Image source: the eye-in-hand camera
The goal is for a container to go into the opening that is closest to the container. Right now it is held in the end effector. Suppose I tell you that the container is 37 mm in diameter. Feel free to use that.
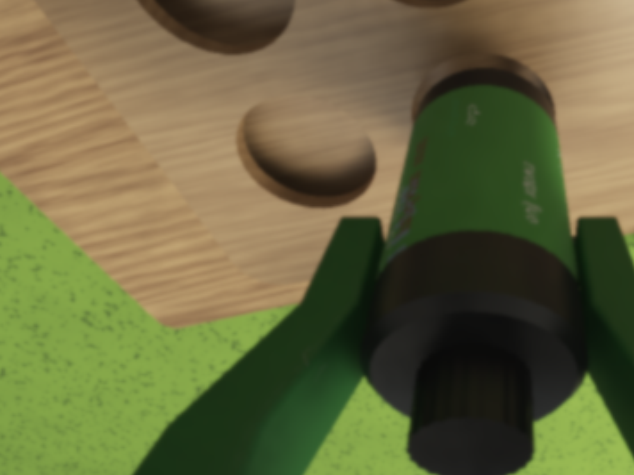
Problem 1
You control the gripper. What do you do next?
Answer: Move the container 0.2 cm to the far side. Then guide it straight in.
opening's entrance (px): (483, 120)
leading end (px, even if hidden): (485, 128)
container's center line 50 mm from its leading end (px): (479, 265)
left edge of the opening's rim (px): (411, 116)
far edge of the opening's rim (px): (480, 177)
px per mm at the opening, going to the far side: 3.1
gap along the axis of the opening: 0.7 cm
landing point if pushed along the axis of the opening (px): (486, 114)
